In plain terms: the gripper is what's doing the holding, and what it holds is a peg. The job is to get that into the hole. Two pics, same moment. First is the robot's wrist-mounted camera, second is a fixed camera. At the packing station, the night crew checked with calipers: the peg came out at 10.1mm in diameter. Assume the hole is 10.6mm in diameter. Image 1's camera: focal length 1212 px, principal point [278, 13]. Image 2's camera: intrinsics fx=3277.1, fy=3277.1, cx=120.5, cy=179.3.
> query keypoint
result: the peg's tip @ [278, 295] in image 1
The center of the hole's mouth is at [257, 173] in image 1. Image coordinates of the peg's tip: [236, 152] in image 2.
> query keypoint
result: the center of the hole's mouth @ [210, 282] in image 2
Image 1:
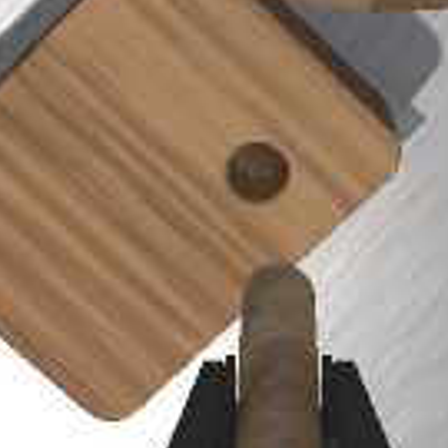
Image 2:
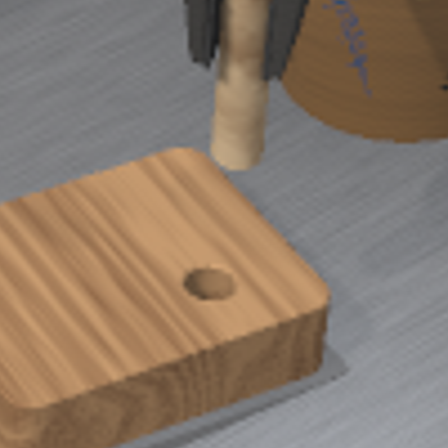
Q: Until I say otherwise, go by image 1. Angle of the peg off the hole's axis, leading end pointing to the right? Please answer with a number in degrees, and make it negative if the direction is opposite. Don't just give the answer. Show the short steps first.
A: Leading end at [278, 295]
30 mm back along its center line: [278, 431]
If it were straight, that would be at [278, 416]
The difference has a component of 1.0 px to the right
At about 8.67 px/mm, that's 1.0 / 8.67 = 0.1 mm
Its tail end leans asin(0.1 / 30) = 0° that way
=> 0

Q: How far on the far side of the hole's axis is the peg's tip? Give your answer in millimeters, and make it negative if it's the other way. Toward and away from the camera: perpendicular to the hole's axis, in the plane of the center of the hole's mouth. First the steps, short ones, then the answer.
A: Image 1: leading end at [278, 295], hole at [257, 173]
Image 2: leading end at [236, 152], hole at [210, 282]
Let g be the gap along the axis, d the offset away from image 1's camera, and s the offset to the right in image 1
s ≈ 3.5 mm
In image 1 it looks 16.7 mm out along the axis: 0.36 g + 0.93 d - 0.02 s = 16.7
In image 2 it looks 25.5 mm out along the axis: 0.76 g - 0.64 d - 0.13 s = 25.5
Solving: g = 37.2 mm, d = 3.6 mm
=> 3.6

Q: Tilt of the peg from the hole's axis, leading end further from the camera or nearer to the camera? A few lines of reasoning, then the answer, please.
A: If it were straight, the peg would be seen about 27° from end-on
It's seen about 31° from end-on
Its tail end leans 31 - 27 = 4° further from the camera, so its leading end points nearer to the camera
=> nearer

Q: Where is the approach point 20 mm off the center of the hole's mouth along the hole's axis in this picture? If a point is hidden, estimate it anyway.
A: [255, 221]

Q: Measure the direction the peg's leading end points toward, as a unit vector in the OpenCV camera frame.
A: [0.00, -0.30, 0.95]

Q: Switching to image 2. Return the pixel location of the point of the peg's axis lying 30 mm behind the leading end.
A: [247, 34]

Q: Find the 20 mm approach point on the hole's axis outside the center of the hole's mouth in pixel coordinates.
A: [217, 205]

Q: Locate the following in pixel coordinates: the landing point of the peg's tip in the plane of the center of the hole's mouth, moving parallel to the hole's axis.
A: [222, 296]

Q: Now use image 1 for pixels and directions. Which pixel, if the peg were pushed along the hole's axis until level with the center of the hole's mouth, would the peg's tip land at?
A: [278, 193]
